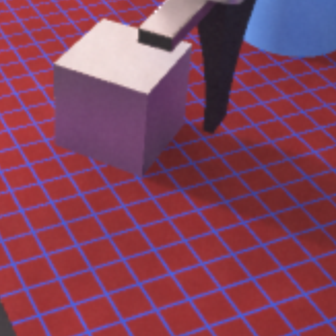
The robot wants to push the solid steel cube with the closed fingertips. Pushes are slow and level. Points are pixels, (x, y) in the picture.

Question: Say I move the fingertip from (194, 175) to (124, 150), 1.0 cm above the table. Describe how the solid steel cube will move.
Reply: It slides, and turns clockwise by about 10° (seen from above).
